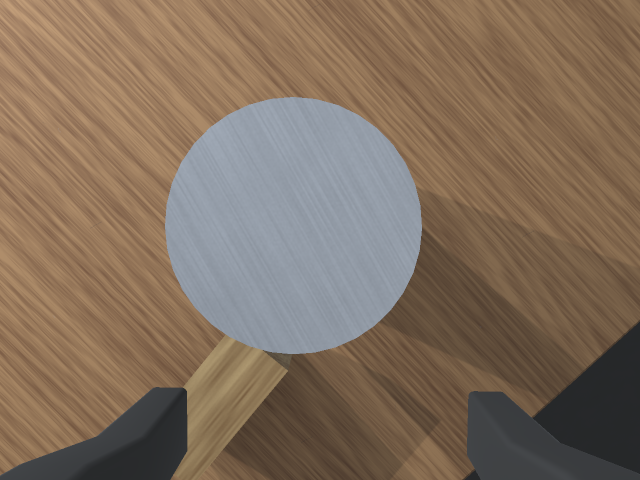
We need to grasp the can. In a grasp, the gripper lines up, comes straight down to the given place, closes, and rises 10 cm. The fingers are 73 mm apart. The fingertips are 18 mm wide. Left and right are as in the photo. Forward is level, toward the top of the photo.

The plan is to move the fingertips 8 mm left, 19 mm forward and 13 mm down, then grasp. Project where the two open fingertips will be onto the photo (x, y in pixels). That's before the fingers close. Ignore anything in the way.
[171, 337] and [427, 339]

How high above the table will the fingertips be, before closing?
110 mm

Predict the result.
It slips out as the fingers close.

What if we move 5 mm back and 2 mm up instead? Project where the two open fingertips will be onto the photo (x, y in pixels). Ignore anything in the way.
[184, 442] and [469, 446]

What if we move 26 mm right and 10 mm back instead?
[285, 459] and [566, 463]

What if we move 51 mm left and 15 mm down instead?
[27, 398] and [276, 401]

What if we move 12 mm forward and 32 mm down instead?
[214, 343] and [440, 345]
